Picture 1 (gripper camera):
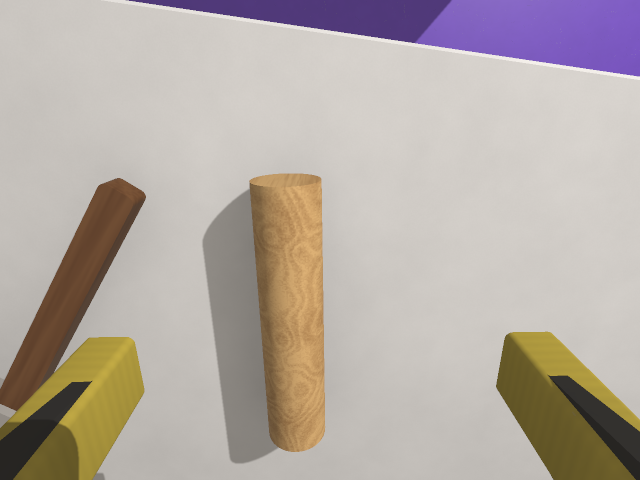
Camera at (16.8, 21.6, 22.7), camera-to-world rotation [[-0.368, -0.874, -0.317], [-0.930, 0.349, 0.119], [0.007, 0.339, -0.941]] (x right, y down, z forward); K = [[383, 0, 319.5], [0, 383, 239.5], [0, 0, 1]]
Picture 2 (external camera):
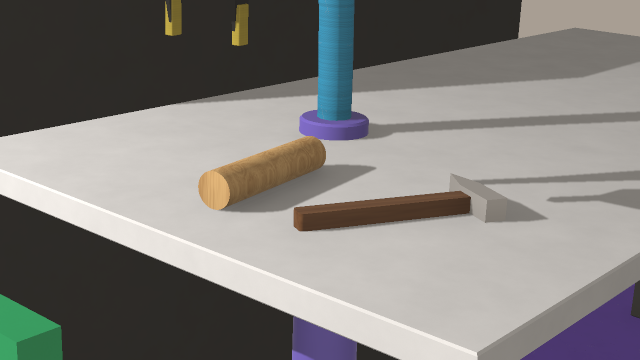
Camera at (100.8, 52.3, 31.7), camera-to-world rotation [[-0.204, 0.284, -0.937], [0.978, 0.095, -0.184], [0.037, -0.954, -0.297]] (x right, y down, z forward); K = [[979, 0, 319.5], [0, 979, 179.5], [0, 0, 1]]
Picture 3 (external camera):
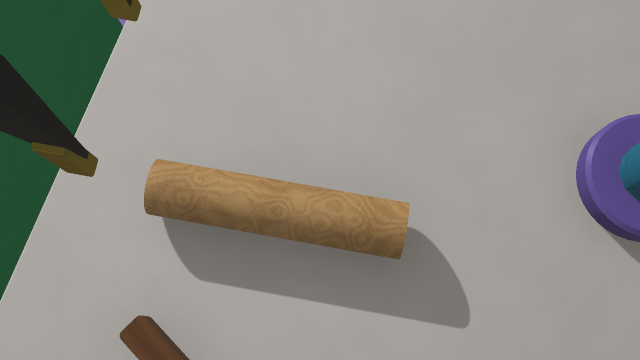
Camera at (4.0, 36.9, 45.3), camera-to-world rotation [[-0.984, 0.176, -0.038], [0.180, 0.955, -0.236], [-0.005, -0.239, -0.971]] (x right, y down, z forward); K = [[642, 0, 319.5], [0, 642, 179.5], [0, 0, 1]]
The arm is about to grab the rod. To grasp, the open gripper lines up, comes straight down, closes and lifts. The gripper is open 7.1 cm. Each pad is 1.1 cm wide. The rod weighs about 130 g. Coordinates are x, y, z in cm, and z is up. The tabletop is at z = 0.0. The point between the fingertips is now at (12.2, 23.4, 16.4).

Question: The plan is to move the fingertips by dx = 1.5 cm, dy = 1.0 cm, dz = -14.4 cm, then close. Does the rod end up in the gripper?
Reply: Yes

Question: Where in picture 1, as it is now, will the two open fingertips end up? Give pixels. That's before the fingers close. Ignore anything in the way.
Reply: (225, 178) and (356, 176)

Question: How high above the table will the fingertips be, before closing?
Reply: 2.0 cm

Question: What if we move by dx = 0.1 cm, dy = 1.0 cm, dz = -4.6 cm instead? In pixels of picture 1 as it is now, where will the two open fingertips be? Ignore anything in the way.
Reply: (173, 278) and (401, 276)

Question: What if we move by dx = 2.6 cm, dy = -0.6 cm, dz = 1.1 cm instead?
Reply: (55, 264) and (535, 258)
